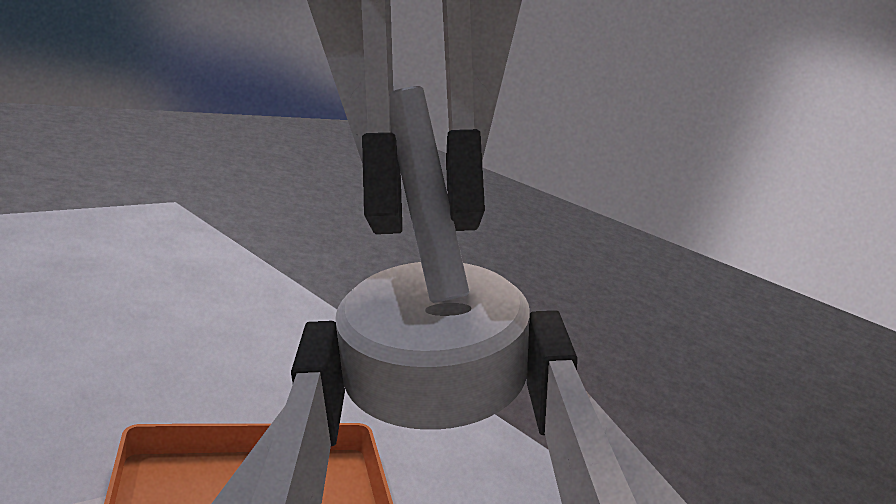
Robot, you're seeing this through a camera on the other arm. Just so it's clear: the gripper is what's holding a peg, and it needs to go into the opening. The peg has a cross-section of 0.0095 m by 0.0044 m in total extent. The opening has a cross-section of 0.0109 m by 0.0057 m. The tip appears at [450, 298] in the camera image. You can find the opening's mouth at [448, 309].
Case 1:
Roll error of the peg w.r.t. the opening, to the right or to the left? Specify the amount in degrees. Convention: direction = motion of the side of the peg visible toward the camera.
0°

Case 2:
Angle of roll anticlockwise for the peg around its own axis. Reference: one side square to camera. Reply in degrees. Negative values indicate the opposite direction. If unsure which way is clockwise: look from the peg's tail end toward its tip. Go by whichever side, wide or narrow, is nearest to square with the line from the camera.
-2

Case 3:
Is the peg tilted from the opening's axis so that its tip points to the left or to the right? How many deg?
Right, 11°

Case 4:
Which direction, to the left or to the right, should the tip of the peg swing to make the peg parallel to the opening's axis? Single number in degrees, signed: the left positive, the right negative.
11

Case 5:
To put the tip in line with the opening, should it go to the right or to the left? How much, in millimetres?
Left, 1 mm

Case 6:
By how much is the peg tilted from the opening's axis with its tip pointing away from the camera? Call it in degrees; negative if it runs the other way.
-25

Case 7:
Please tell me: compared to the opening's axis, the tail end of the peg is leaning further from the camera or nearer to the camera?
Further

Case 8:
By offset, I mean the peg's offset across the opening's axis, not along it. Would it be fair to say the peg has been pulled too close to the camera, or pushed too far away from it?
pushed
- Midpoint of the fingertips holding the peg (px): [425, 223]
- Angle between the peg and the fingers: 14°
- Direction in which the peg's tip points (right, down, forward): [0.22, 0.98, 0.01]
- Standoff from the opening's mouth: 2 mm
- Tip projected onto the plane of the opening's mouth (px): [450, 306]
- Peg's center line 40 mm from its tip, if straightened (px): [445, 129]
